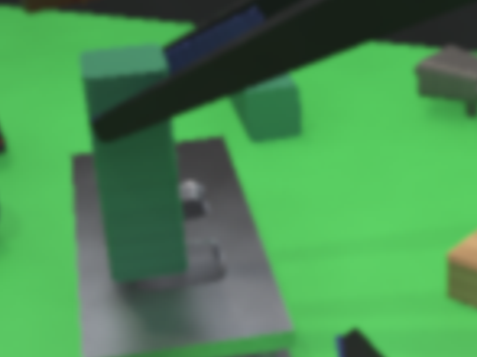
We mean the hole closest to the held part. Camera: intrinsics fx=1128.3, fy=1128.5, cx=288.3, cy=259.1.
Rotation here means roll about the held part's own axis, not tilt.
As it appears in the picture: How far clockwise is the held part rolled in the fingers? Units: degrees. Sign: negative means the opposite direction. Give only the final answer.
-13

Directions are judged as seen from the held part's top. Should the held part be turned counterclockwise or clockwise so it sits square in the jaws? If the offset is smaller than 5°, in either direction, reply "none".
Clockwise

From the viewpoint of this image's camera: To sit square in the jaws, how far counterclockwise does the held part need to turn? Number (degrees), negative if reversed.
-13
